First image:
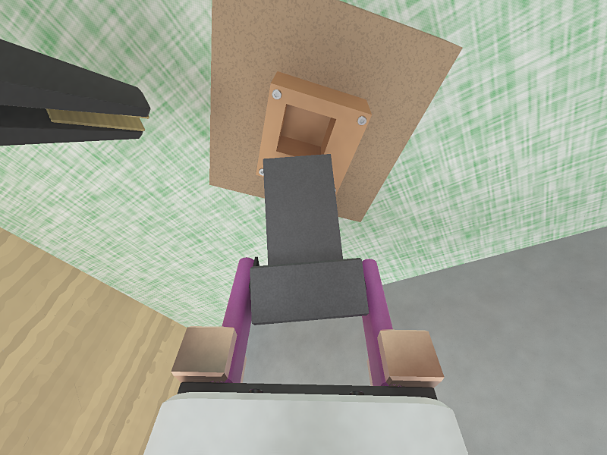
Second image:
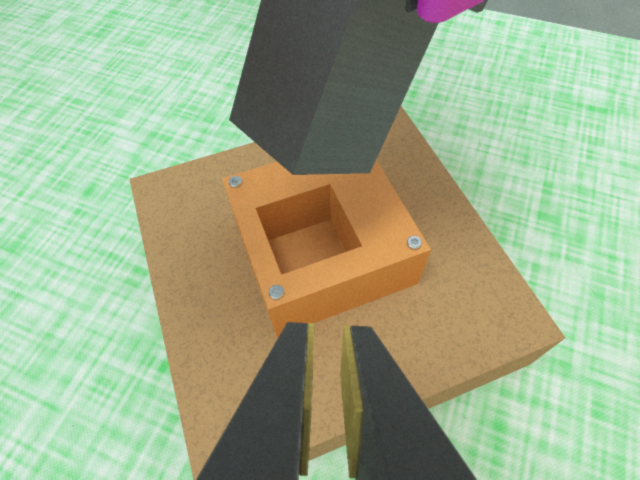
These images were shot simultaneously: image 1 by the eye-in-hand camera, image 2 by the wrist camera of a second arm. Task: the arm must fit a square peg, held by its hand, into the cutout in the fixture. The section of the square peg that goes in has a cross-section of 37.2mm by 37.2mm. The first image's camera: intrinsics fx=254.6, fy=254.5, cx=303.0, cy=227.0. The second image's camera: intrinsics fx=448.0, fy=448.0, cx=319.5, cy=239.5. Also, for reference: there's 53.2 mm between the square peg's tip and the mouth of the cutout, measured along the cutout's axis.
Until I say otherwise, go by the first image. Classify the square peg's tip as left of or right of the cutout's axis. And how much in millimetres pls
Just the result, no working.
1.5 mm left
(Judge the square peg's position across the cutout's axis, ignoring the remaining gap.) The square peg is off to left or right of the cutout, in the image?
Left
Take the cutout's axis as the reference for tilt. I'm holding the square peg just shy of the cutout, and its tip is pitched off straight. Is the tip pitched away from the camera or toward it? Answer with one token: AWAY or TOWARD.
TOWARD
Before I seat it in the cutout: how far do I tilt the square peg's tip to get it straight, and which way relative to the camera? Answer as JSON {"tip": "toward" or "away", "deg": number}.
{"tip": "away", "deg": 33}
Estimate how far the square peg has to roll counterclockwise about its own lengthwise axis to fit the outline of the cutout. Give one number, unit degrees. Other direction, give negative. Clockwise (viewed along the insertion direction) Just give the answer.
-15
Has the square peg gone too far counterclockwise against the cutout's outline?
Yes
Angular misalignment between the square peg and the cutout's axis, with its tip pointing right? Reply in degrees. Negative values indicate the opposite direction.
-12
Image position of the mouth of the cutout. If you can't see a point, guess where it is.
[304, 136]
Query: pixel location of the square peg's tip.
[297, 171]
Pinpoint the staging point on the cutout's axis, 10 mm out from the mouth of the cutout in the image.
[303, 141]
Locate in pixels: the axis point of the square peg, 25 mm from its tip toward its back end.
[300, 210]
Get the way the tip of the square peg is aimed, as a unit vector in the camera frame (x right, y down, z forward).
[-0.08, -0.97, 0.23]
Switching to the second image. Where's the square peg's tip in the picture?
[300, 147]
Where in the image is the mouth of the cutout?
[307, 226]
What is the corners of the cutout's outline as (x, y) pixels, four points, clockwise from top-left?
[255, 207], [330, 183], [362, 246], [281, 274]
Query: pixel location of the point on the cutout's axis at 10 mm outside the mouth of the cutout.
[306, 213]
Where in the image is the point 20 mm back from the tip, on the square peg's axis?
[320, 92]
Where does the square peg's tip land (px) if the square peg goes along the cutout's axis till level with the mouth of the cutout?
[307, 229]
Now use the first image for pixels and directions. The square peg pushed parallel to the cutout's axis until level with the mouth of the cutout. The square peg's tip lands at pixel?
[302, 134]
